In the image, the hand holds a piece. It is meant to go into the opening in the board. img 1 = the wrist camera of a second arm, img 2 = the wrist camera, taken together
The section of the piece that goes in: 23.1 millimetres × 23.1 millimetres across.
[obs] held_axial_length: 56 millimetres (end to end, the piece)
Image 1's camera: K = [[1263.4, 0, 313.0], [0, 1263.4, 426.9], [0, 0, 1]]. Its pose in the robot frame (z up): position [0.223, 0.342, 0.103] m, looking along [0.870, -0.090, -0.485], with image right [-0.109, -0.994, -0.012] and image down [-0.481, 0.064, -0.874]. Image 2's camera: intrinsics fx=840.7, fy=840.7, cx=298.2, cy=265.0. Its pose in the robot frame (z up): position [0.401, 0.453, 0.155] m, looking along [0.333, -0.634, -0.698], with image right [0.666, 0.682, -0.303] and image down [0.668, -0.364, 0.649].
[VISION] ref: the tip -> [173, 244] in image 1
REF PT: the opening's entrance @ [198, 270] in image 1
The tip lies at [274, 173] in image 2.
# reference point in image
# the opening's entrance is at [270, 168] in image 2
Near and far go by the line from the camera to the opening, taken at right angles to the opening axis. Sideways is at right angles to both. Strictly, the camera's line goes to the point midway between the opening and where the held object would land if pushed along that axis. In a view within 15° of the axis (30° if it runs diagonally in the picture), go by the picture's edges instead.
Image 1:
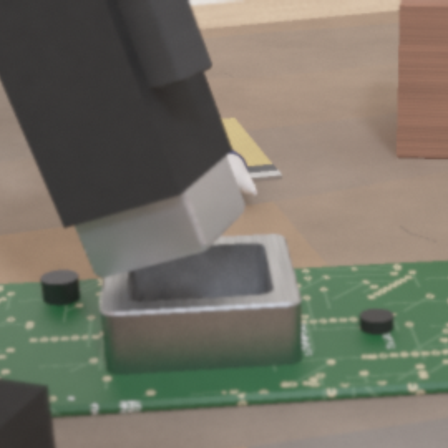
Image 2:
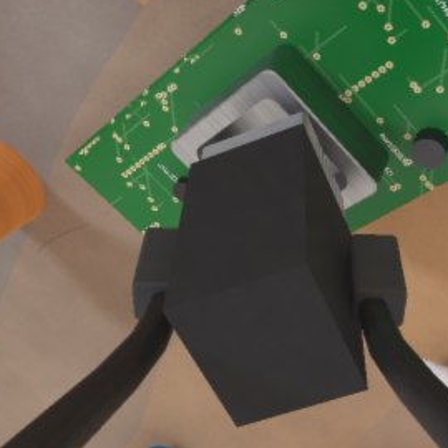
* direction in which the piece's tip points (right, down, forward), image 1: [0.33, 0.87, 0.37]
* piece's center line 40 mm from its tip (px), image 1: [87, 29]
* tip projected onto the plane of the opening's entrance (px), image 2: [282, 158]
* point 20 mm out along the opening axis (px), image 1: [192, 165]
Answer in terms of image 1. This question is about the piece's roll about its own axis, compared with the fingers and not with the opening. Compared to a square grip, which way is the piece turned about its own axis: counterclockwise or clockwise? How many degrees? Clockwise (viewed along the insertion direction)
counterclockwise, 24.2°
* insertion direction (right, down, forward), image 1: [0.01, 0.87, 0.49]
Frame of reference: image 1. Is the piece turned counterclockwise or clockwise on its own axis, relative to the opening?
clockwise
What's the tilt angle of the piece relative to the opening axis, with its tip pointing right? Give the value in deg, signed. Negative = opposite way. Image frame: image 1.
17.6
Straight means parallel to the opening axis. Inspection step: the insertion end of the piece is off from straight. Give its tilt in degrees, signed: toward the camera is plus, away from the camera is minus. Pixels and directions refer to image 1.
8.0°
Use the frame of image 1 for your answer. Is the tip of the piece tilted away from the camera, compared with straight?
No
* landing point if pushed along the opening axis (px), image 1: [175, 272]
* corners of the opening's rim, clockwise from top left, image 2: [191, 152], [269, 94], [352, 184], [271, 232]
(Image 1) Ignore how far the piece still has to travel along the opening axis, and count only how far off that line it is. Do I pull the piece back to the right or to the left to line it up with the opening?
right
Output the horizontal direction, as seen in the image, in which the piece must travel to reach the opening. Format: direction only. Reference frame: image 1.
right
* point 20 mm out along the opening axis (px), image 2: [238, 224]
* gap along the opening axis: 5.5 mm
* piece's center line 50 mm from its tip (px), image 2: [269, 327]
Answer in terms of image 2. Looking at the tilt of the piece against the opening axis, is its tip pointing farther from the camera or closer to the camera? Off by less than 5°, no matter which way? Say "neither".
farther
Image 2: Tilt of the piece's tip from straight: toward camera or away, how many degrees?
Away, 14.0°
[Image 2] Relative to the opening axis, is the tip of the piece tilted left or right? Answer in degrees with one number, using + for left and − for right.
13.4
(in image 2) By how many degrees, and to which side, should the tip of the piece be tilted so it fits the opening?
13.4° to the right
